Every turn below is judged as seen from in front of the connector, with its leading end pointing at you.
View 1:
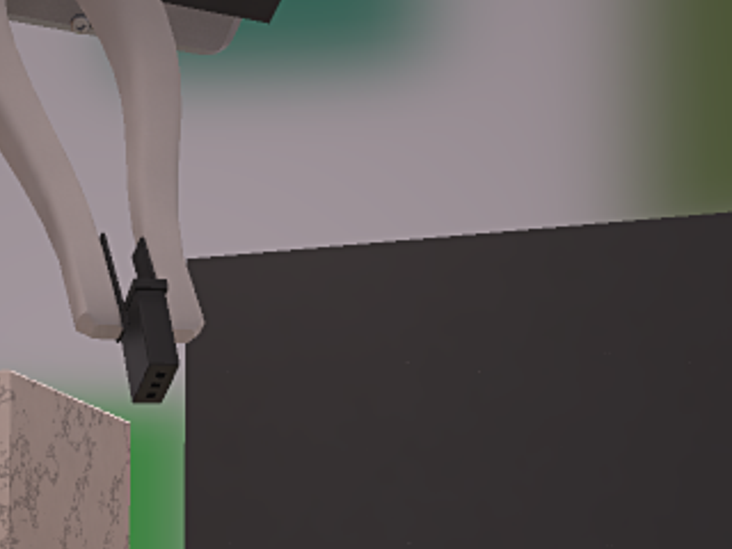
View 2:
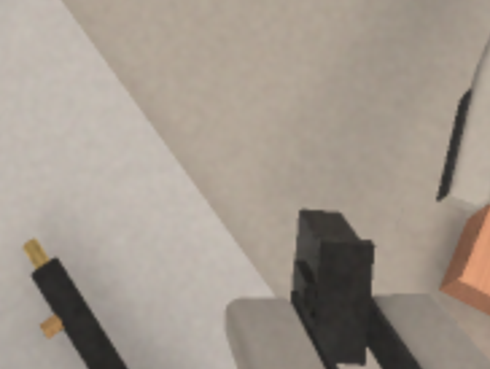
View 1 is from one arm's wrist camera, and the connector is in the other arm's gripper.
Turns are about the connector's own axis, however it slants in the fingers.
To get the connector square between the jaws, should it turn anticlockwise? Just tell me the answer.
no

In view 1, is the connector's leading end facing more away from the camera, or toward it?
toward

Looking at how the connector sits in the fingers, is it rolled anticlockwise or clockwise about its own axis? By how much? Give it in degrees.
anticlockwise, 6°
